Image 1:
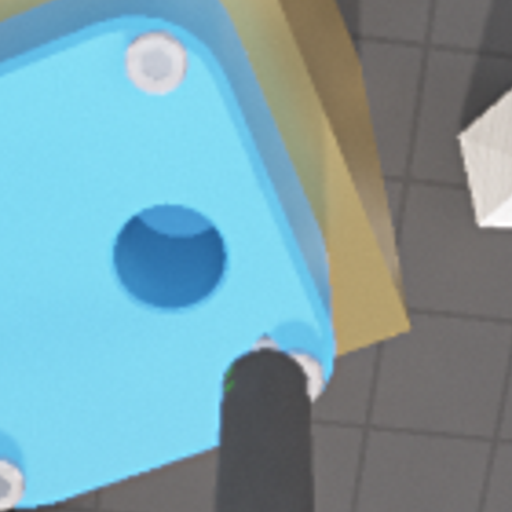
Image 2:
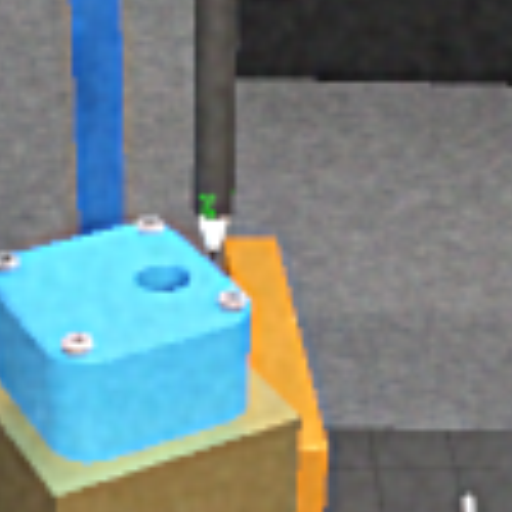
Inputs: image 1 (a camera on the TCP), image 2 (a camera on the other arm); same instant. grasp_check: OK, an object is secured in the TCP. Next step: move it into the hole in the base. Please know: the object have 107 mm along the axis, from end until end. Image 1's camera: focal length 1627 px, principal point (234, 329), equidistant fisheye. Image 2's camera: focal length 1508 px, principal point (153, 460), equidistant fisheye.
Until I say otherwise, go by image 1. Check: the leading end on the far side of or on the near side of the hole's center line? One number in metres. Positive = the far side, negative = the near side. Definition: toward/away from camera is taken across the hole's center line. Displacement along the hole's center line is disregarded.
0.0049
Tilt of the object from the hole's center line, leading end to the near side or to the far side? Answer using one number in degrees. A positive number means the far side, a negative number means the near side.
0
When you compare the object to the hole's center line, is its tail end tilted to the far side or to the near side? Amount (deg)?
0°
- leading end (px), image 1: (265, 337)
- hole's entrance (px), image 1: (169, 258)
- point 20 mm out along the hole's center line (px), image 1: (156, 340)
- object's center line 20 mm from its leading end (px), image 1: (264, 430)
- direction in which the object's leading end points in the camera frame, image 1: [0.02, -0.41, 0.91]
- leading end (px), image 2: (212, 258)
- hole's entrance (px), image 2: (162, 276)
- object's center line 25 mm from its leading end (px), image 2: (214, 150)
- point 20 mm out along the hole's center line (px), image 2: (161, 193)
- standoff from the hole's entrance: 0.0070 m
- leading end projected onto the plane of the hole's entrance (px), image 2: (212, 287)
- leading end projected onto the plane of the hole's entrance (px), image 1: (266, 309)
